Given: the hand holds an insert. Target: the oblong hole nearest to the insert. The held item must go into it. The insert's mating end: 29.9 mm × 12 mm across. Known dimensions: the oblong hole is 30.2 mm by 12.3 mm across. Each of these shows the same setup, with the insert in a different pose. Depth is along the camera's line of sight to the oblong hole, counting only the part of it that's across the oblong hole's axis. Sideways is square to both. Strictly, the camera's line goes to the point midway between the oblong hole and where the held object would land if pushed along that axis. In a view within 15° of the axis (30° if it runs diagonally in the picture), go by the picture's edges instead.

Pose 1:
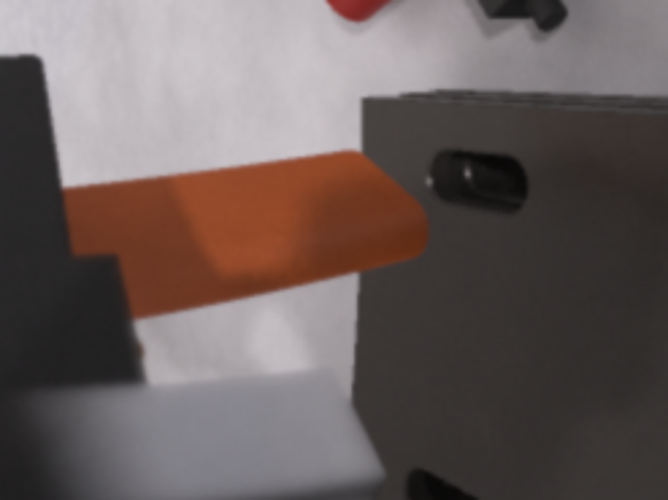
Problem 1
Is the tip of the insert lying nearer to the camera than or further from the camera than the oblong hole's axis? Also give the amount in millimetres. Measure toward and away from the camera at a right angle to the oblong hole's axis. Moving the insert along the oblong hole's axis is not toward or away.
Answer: nearer, 2.2 mm
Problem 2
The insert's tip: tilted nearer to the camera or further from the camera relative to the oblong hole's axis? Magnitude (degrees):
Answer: nearer, 1°
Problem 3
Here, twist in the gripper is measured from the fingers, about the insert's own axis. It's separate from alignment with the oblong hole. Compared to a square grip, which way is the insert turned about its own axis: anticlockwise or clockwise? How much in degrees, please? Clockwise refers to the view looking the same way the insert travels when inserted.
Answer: clockwise, 6°
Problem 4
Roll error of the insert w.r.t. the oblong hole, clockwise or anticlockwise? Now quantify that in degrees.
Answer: clockwise, 24°
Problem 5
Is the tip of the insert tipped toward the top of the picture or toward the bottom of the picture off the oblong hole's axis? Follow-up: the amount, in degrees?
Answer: up, 1°
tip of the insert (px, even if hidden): (384, 201)
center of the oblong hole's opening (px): (474, 180)

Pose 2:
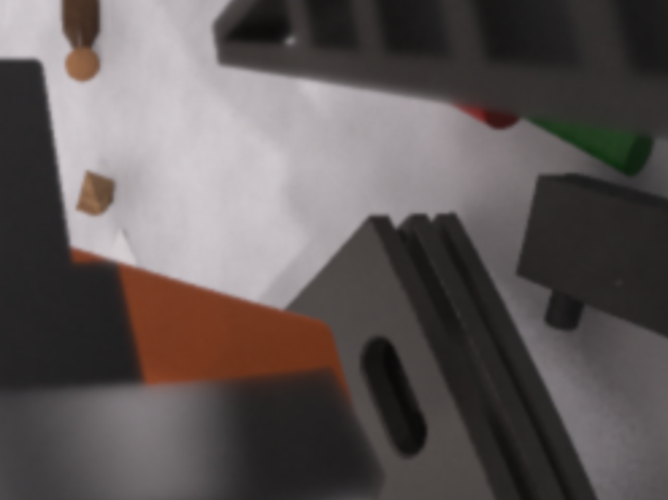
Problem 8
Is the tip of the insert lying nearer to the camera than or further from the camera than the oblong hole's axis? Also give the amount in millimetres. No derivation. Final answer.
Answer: nearer, 4.6 mm
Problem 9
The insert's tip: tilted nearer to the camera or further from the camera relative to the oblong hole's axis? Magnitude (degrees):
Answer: further, 10°
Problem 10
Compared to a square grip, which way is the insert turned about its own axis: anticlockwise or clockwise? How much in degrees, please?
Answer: clockwise, 23°
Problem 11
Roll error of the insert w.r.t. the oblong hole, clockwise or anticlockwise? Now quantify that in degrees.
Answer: anticlockwise, 1°
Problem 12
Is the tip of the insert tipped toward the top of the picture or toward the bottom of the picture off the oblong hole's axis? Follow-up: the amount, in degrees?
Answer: down, 13°
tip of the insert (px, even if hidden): (325, 383)
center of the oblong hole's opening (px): (392, 396)

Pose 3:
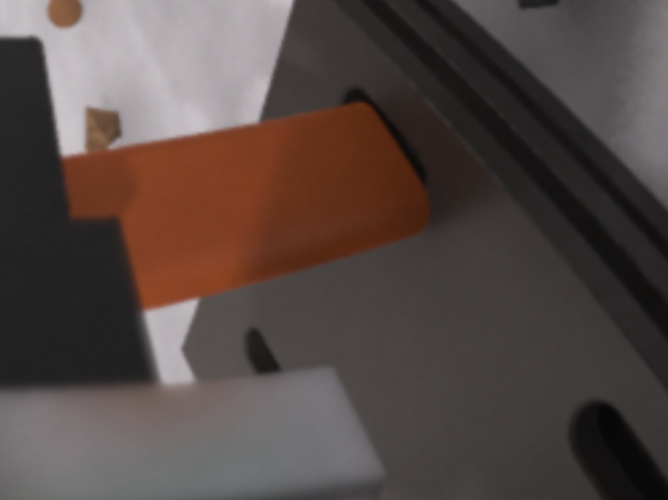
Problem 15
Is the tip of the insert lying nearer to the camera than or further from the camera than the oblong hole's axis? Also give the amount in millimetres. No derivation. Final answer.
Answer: nearer, 3.4 mm
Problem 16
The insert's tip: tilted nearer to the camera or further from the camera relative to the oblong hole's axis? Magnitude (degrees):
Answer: further, 1°
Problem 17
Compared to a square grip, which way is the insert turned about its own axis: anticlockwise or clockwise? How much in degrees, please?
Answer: clockwise, 27°
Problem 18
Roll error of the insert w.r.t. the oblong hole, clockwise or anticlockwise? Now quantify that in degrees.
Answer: clockwise, 10°
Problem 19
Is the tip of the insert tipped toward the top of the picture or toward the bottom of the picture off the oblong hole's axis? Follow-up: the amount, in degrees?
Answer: up, 2°
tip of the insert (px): (390, 166)
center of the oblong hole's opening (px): (378, 146)

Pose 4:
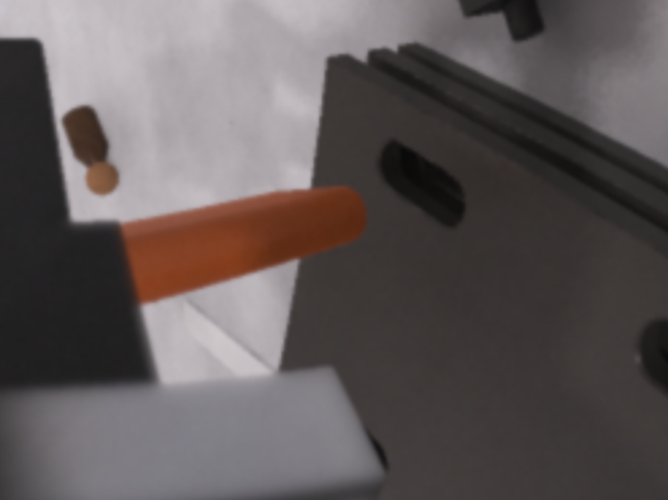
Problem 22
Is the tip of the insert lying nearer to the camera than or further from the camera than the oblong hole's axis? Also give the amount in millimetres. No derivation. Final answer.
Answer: further, 7.3 mm
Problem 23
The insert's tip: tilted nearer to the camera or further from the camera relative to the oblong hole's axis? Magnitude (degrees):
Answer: further, 18°
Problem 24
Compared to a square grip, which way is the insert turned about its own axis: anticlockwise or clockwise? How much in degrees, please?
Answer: anticlockwise, 25°
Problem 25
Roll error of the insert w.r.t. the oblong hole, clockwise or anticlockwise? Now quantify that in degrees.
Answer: anticlockwise, 27°
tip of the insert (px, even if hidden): (314, 215)
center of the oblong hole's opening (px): (418, 183)

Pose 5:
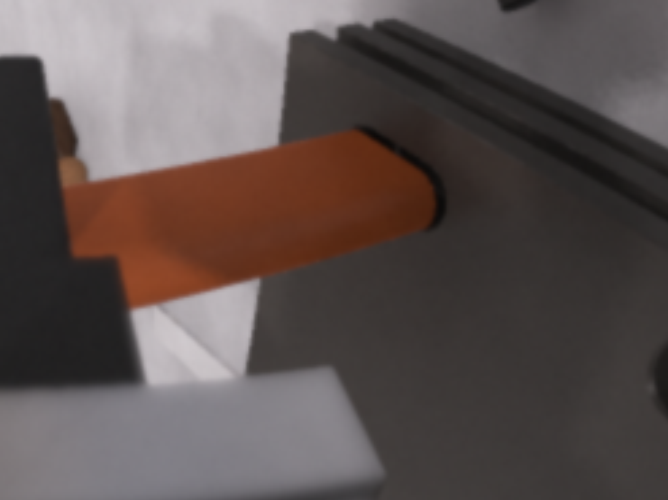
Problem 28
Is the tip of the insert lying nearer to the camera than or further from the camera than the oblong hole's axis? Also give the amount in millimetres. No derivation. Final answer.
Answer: 0.0 mm
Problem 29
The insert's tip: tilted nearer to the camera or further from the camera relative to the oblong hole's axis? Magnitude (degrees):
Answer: 0°
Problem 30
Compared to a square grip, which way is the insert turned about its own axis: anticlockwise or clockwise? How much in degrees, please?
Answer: 0°
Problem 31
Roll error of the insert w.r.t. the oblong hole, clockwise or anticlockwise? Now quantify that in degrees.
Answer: 0°
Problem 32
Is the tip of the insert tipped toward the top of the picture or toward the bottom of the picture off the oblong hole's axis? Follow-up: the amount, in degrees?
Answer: 0°
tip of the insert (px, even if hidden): (388, 177)
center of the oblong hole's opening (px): (392, 176)

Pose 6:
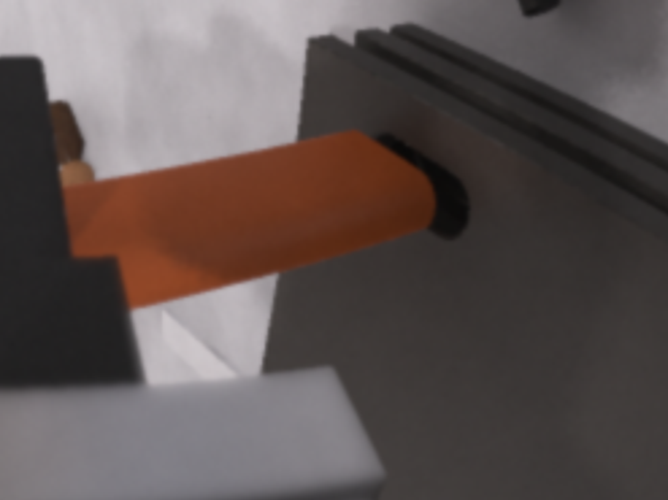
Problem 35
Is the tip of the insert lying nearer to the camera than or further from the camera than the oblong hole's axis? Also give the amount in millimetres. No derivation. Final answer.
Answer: further, 3.6 mm
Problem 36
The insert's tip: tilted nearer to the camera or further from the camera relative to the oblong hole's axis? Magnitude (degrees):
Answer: 0°
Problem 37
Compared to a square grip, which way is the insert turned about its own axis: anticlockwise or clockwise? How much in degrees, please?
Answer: 0°
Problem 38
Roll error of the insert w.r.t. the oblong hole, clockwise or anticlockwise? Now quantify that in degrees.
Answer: 0°
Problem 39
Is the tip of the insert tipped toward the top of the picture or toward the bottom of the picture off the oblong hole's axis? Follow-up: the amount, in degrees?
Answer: 0°
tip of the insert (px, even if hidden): (388, 177)
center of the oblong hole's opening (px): (414, 183)

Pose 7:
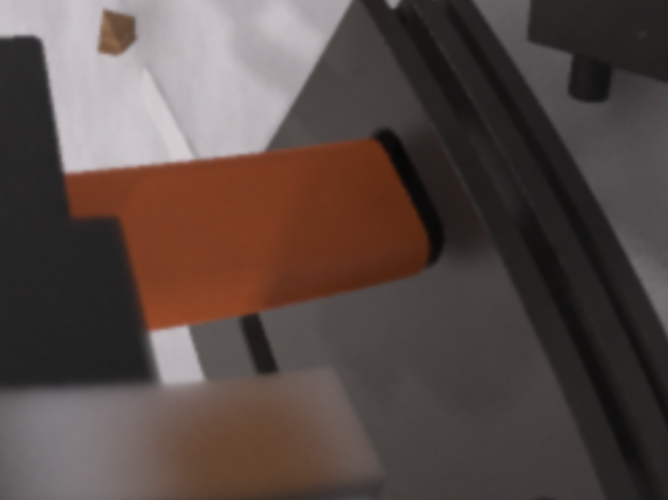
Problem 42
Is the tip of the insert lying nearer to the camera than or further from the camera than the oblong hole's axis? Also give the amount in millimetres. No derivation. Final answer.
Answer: nearer, 3.1 mm
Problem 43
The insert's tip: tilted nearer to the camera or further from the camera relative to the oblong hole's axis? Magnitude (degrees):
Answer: further, 1°
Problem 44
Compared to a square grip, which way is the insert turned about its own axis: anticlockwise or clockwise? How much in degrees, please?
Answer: clockwise, 29°
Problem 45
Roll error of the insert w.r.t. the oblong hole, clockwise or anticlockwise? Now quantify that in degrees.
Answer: anticlockwise, 1°
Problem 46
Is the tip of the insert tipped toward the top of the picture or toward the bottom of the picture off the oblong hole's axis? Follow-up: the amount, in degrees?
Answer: down, 1°
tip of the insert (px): (393, 205)
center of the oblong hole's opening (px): (403, 196)

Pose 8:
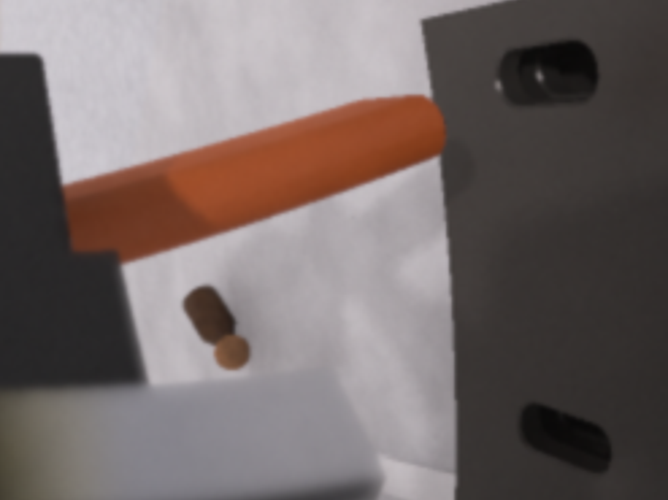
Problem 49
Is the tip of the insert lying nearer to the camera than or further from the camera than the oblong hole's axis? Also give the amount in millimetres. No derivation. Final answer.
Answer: further, 4.6 mm
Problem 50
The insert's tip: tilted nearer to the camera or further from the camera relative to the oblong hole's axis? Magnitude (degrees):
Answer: further, 1°
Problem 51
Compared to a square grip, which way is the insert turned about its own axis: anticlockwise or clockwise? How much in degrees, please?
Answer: anticlockwise, 25°
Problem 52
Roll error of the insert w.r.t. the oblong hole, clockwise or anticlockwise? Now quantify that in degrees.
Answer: 0°
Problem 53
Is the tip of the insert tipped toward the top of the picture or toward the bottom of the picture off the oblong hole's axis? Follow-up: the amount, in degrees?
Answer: up, 5°
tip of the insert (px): (398, 126)
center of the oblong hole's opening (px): (543, 74)
